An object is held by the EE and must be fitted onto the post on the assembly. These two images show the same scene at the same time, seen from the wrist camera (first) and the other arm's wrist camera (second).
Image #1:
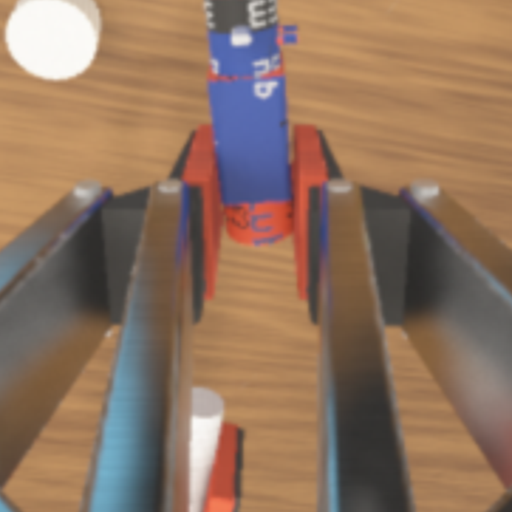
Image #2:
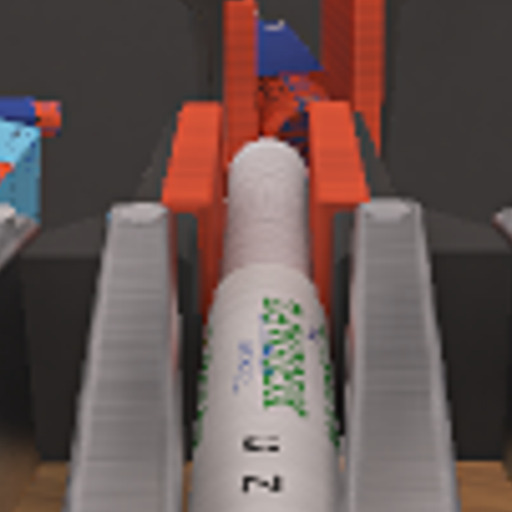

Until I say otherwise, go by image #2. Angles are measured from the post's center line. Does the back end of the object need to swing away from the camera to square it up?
Yes
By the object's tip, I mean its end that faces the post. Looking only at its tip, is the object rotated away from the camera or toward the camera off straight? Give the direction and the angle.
Away from the camera, 7.2°
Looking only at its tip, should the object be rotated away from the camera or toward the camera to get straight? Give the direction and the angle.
Toward the camera, 7.2°
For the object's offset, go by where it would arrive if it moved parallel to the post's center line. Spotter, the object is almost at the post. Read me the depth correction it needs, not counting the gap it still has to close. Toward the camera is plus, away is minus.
+9.6 mm
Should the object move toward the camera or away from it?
toward
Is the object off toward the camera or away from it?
away
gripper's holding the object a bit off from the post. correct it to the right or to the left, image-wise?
to the left
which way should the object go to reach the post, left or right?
left
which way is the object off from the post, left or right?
right
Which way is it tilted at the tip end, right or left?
right
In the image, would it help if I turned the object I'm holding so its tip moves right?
No
